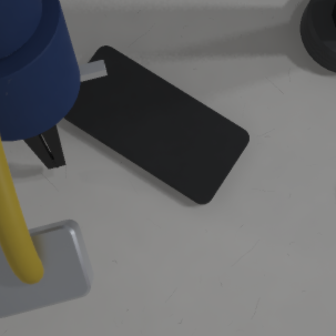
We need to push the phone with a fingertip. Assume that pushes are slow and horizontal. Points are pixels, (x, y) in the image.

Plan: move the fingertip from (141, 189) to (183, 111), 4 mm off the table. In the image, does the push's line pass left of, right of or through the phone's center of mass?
Right of it

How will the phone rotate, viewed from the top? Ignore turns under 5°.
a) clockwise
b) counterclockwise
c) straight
b
